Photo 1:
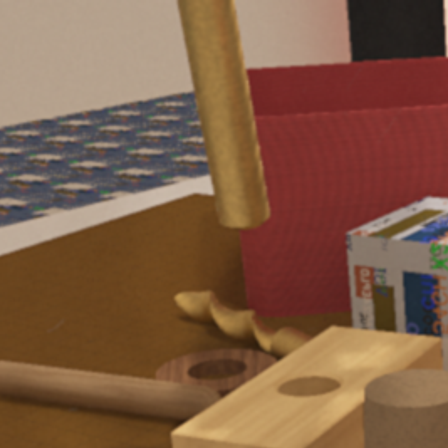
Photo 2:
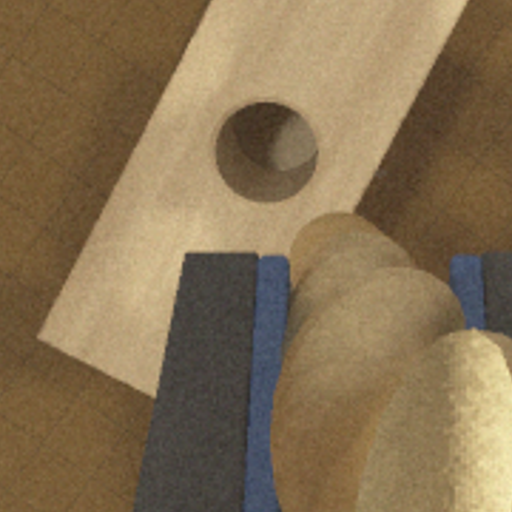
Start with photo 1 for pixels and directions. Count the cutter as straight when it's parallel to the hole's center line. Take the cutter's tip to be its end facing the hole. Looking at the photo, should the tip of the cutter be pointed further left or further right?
It should be pointed further left.
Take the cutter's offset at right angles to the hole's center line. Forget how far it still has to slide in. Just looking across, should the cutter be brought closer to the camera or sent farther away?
closer
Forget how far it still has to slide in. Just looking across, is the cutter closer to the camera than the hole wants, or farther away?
farther away
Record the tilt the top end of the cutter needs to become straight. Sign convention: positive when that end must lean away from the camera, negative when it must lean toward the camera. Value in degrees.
9°
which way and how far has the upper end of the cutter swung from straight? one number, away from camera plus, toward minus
-9°
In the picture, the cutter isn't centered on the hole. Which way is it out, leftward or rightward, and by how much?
Leftward, 11 mm
